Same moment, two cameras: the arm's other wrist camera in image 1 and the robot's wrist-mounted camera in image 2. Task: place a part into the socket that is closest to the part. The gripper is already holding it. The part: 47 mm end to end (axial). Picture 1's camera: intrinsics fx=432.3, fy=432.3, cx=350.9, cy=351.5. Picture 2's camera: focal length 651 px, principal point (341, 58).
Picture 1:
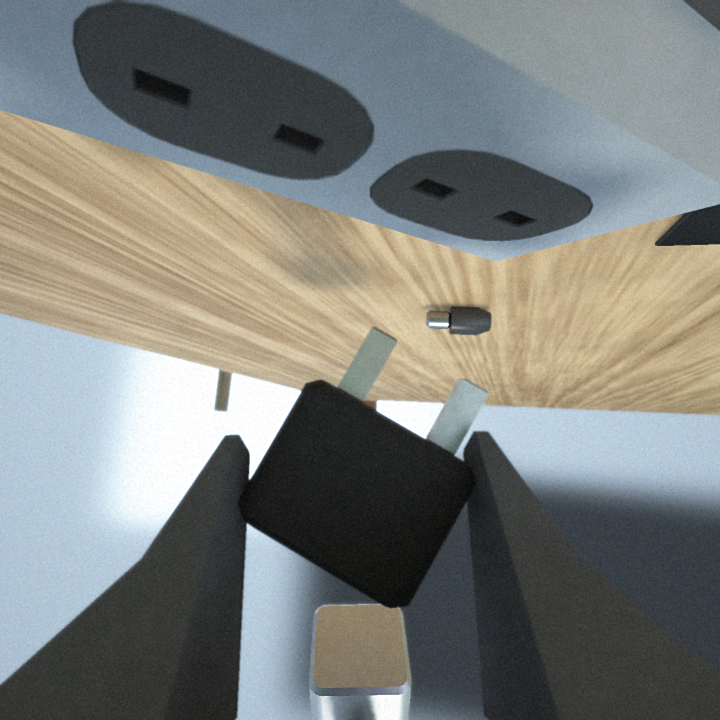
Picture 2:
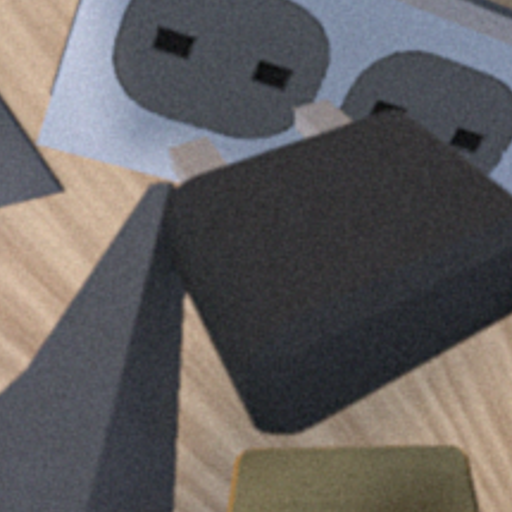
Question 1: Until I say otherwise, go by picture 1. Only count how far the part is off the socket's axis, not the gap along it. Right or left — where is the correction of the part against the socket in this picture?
Right
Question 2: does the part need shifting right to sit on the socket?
yes
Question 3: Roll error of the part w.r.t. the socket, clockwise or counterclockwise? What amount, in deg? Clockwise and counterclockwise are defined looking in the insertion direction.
26° counterclockwise
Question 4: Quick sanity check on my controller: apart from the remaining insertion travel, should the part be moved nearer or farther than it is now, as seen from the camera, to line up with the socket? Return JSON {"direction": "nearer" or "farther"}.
{"direction": "nearer"}
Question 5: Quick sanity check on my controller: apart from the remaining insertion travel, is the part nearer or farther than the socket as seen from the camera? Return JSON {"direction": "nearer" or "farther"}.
{"direction": "farther"}
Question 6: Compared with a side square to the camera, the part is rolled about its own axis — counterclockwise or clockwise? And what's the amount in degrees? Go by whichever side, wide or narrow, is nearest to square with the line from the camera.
7° clockwise
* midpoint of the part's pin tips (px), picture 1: (429, 358)
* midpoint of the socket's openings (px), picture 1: (476, 205)
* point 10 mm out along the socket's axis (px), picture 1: (470, 251)
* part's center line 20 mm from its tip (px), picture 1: (383, 440)
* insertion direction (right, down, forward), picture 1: [0.13, -0.99, 0.06]
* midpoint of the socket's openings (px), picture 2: (223, 60)
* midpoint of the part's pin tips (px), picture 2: (251, 130)
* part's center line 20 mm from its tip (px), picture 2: (308, 195)
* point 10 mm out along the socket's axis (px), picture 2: (223, 82)
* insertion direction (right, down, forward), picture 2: [-0.14, -0.44, 0.89]
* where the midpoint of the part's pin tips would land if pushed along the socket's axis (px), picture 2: (248, 45)
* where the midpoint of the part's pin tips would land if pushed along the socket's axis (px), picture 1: (448, 207)
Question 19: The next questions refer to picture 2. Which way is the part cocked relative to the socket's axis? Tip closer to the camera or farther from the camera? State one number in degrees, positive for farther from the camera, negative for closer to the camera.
2
